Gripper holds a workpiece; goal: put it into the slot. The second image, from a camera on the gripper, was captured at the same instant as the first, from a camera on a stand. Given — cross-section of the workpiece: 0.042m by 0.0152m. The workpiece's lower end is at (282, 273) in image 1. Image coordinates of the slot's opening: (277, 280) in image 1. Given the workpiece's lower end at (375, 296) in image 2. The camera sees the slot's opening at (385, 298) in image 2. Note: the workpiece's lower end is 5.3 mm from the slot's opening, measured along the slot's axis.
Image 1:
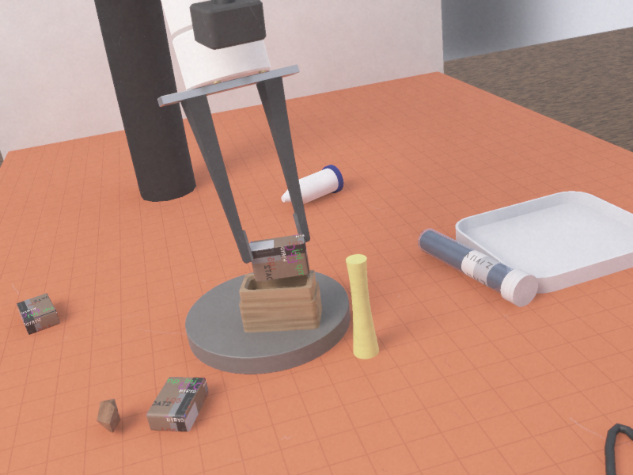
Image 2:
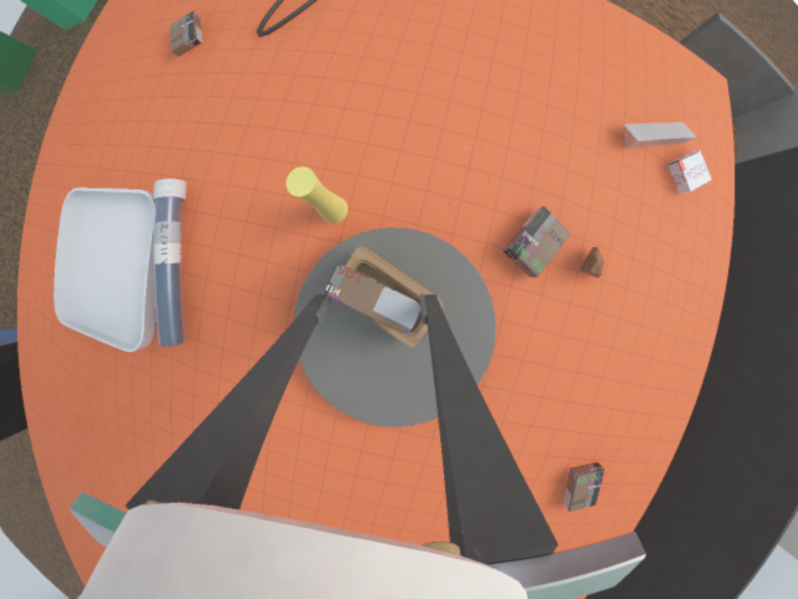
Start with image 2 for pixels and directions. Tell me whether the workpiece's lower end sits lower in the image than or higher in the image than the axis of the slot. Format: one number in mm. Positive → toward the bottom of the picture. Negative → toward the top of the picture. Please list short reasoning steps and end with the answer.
Leading end at (375, 296), slot at (385, 298)
Gap along the axis ≈ 5.3 mm
Pushed straight in, it lands at (376, 296)
Its miss has a component of 2.6 px toward the top of the picture
Scale that way ≈ 1.88 px/mm
Offset = 2.6 / 1.88 = 1.4 mm
Answer: -1.4
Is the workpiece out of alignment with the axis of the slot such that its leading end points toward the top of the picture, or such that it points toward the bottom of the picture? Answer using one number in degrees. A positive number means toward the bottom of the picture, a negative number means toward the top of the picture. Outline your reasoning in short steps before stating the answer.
Leading end at (375, 296)
20 mm back along its center line: (373, 298)
If it were straight, that would be at (372, 300)
The difference has a component of 1.5 px toward the top of the picture
At about 2.18 px/mm, that's 1.5 / 2.18 = 0.7 mm
Its rear end leans asin(0.7 / 20) = 2° that way, so its leading end points toward the bottom of the picture
Answer: 2
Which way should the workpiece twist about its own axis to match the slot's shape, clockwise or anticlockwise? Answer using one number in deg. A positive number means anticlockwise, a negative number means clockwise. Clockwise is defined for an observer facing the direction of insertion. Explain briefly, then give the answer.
Across its leading end, its midline runs from (340, 279) to (411, 314)
Matched to the slot, that would run from (343, 274) to (408, 319)
So it's rolled about 8° anticlockwise
Answer: -8
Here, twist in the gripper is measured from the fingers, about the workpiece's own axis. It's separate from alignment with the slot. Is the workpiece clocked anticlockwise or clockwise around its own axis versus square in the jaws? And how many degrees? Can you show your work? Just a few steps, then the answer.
Across its leading end, its midline runs from (340, 279) to (411, 314)
Square in the fingers, that would run from (336, 296) to (415, 296)
So it's rolled about 26° clockwise
Answer: 26° clockwise
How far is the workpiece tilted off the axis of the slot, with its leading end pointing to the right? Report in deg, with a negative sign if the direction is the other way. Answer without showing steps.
-2
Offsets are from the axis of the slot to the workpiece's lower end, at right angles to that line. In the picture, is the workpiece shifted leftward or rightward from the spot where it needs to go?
It's shifted leftward.
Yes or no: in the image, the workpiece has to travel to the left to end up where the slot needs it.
No
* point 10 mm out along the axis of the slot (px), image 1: (275, 269)
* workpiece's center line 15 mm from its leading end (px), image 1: (279, 256)
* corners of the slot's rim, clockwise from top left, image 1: (250, 276), (308, 272), (305, 285), (246, 288)
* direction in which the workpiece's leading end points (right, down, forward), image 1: [0.13, 0.87, 0.47]
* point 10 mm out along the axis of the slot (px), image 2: (384, 300)
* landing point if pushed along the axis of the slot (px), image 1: (283, 279)
